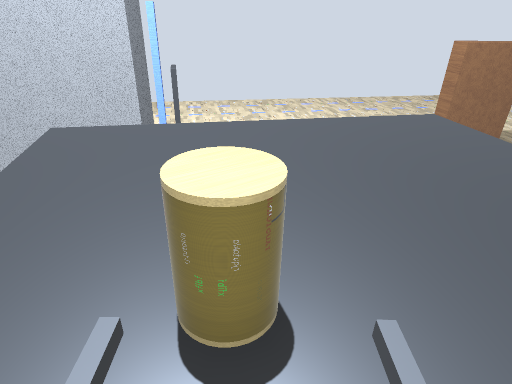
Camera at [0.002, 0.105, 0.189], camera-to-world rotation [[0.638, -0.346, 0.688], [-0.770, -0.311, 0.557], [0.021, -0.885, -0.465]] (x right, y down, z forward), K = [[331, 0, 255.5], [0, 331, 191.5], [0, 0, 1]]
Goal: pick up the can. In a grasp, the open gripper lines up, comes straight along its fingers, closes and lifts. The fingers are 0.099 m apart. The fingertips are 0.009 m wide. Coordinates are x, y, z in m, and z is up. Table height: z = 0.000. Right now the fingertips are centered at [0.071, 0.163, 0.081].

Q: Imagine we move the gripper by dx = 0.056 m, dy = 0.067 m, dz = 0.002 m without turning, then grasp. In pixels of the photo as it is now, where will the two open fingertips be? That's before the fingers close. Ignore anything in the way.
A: [145, 208] and [304, 210]

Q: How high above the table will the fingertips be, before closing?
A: 0.083 m

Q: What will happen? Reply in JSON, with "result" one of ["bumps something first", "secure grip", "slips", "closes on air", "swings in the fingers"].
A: {"result": "secure grip"}

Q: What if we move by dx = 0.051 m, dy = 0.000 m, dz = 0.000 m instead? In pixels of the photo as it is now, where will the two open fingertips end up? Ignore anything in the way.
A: [216, 260] and [414, 263]

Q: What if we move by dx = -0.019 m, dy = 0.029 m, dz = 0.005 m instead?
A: [36, 306] and [287, 309]

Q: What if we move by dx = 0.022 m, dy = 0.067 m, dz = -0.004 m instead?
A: [93, 241] and [271, 243]

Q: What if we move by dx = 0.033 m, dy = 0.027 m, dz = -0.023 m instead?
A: [158, 289] and [341, 291]

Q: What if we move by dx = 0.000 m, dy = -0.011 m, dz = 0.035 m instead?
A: [122, 268] and [424, 271]

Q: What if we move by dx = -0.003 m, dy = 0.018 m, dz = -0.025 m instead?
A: [103, 345] and [322, 347]

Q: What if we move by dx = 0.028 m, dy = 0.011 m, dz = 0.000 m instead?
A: [163, 275] and [374, 278]
